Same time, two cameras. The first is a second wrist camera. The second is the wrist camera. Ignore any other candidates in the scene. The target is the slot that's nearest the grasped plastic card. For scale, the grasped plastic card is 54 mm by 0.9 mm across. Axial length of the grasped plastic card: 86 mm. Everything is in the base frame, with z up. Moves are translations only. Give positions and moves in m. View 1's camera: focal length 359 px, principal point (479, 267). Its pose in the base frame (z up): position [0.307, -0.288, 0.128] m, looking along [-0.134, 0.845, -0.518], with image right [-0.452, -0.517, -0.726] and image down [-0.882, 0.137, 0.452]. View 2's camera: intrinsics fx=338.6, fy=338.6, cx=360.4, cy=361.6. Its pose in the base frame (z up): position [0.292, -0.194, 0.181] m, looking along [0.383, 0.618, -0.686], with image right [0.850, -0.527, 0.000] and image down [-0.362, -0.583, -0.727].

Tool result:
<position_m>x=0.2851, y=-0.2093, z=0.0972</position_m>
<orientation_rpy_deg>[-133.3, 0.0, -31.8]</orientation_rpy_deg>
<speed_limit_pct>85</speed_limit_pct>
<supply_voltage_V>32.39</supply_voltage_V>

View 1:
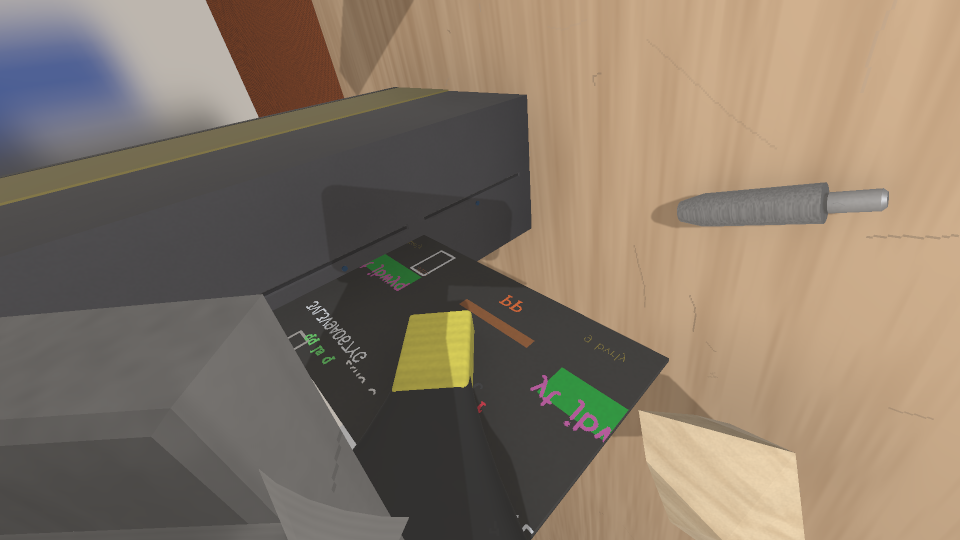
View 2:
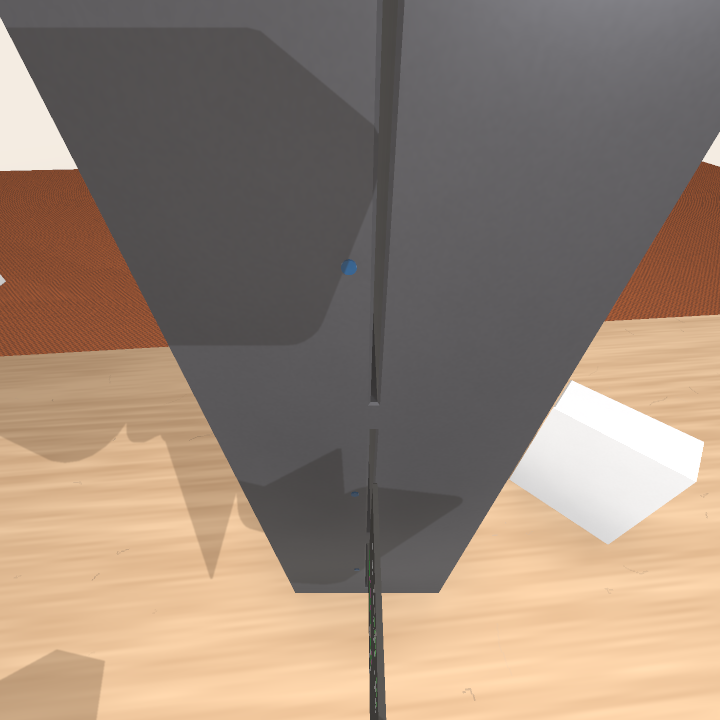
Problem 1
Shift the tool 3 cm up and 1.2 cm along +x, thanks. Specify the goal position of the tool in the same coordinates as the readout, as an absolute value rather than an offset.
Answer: x=0.2971, y=-0.2093, z=0.1272
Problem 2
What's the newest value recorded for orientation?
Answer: [-133.3, 0.0, -31.8]
